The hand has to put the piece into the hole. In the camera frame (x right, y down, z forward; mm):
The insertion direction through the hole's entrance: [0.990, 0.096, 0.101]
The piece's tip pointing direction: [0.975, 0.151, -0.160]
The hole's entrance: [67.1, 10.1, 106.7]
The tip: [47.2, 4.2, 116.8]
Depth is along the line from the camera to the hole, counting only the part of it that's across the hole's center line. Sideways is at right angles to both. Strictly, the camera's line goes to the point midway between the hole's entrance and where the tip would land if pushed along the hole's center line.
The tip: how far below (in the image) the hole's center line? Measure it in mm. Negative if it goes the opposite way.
-4.1
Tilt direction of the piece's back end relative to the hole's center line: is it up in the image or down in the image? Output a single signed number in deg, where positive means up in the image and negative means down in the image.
3
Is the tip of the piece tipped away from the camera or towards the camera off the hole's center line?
towards
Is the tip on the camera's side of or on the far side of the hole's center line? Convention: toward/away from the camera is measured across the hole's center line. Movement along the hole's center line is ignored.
far side
